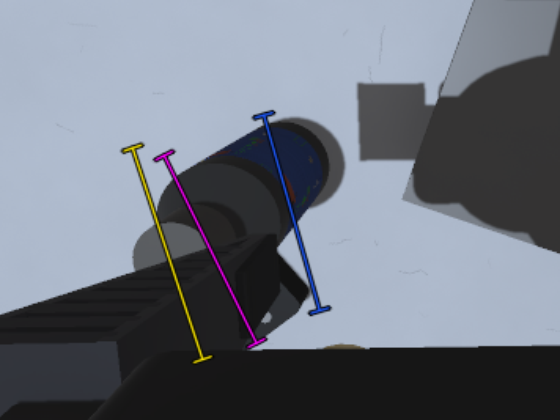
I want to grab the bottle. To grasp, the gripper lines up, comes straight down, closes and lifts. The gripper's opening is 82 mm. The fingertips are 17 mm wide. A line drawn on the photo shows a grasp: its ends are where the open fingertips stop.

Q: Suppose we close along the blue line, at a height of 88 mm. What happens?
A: The fingers miss it, and close on air.
